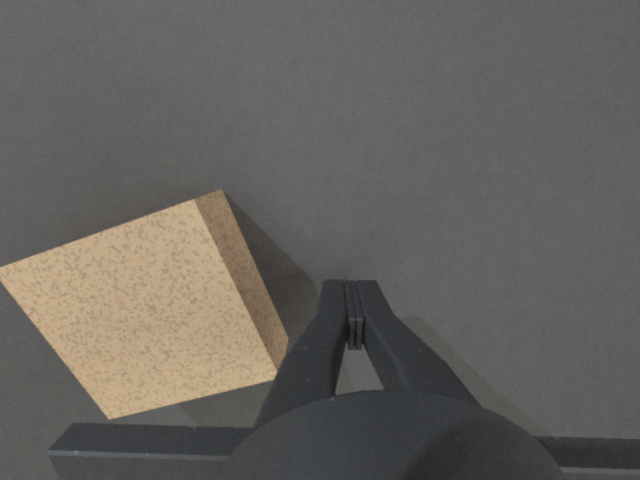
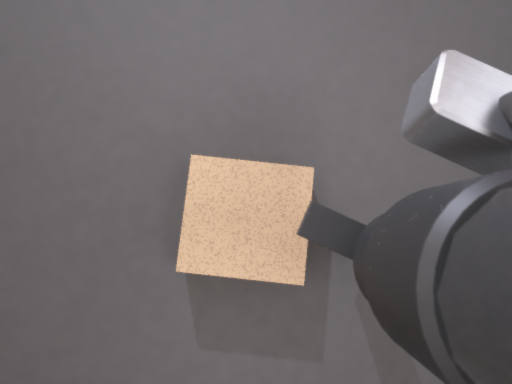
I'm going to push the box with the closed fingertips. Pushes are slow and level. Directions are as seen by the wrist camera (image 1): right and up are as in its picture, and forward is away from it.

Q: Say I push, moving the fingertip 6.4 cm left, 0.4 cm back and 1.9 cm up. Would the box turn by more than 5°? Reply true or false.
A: true
